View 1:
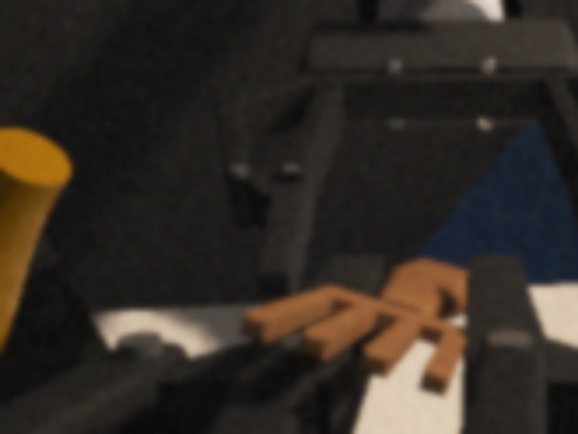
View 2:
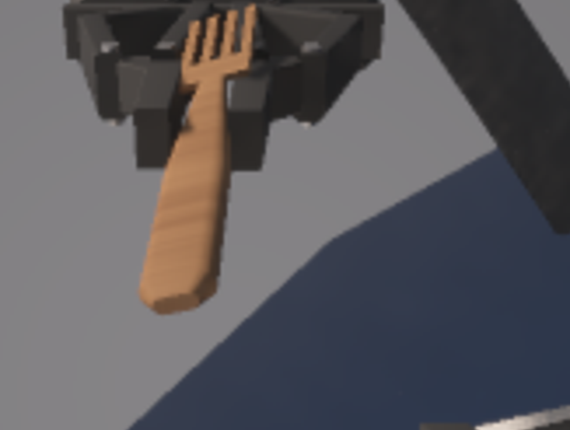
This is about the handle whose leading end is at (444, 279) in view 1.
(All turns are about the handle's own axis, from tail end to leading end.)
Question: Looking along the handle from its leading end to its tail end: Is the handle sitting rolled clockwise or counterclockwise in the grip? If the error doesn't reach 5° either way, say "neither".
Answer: Counterclockwise
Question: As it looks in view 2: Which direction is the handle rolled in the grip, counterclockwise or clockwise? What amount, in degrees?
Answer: Counterclockwise, 16.9°
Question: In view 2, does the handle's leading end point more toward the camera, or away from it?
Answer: Toward
